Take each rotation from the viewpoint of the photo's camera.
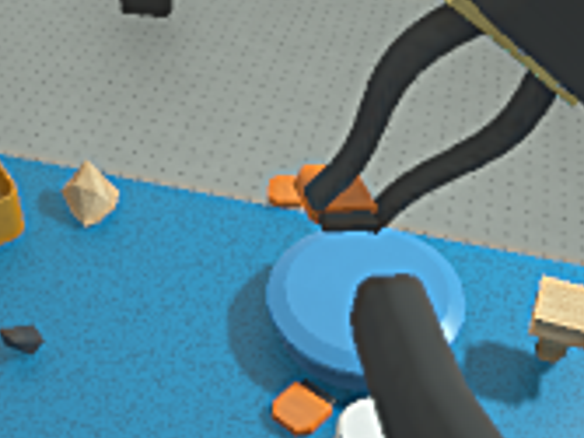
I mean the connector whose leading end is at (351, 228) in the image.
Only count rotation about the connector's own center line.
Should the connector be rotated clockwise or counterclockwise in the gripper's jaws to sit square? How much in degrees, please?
26.4° clockwise
